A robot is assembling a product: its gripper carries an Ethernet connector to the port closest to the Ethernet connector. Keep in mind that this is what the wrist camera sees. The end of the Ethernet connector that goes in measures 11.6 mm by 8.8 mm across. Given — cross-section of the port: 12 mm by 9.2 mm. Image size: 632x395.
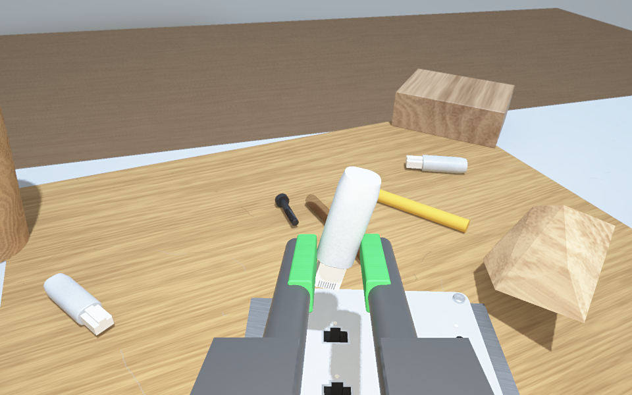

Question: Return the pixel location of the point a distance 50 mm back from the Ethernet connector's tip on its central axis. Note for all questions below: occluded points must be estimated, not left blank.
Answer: (358, 189)
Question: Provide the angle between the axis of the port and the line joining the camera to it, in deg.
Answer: 39°
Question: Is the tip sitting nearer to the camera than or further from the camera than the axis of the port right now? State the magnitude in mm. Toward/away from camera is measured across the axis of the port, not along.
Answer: Nearer, 4.1 mm
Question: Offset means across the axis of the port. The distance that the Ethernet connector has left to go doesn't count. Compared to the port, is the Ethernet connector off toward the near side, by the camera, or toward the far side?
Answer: Toward the near side, 4.1 mm.
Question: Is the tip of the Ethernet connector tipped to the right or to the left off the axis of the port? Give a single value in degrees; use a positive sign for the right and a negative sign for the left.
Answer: -12
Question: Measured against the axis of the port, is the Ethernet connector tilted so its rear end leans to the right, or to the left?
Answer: Right
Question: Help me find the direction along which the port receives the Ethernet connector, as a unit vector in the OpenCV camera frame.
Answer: [-0.03, 0.83, 0.56]
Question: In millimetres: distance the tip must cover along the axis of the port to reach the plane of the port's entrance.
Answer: 39.7 mm
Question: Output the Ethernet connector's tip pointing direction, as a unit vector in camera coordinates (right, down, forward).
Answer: [-0.24, 0.82, 0.52]
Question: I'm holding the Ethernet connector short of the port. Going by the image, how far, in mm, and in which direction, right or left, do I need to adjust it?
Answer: 6.4 mm, right
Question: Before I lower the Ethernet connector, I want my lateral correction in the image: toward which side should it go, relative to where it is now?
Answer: The right.
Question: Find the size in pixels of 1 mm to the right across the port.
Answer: 2.0
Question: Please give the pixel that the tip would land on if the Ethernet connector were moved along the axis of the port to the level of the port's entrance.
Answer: (322, 342)
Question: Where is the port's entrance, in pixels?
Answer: (335, 336)
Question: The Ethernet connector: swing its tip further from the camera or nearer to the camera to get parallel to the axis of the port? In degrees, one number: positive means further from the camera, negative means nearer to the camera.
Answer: 3
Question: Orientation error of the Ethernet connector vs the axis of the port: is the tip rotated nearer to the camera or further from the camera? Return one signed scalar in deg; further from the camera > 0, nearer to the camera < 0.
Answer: -3
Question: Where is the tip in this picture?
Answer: (325, 283)
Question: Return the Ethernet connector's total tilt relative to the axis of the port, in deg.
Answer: 13°
